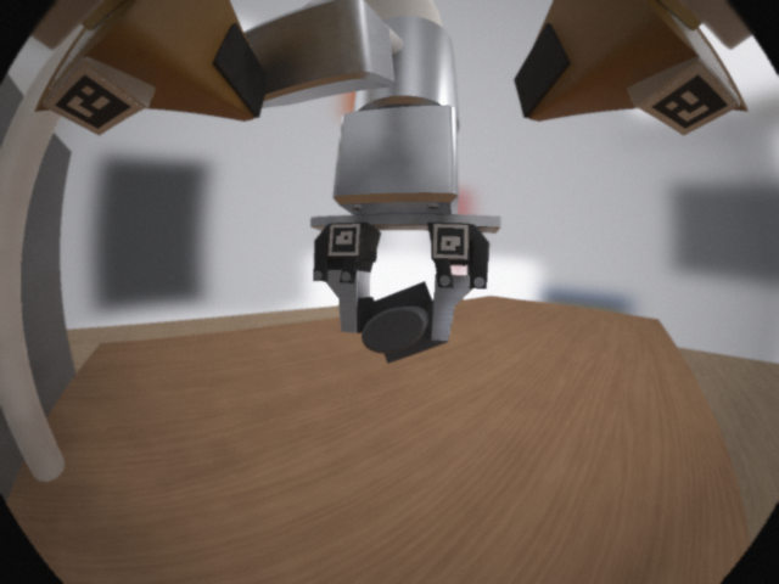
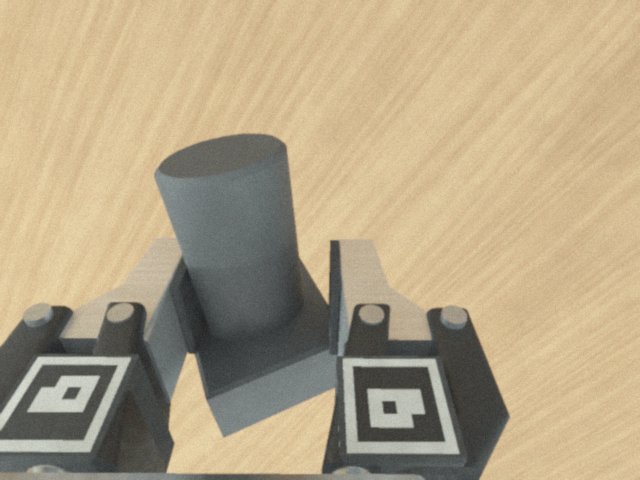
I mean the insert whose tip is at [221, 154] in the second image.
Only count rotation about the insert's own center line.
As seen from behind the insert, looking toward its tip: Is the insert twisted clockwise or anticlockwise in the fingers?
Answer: clockwise

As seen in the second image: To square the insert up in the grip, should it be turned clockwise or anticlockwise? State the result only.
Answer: clockwise

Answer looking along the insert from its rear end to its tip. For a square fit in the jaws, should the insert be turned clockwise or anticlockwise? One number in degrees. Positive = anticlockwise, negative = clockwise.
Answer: 24.5

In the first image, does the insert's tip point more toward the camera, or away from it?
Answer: toward
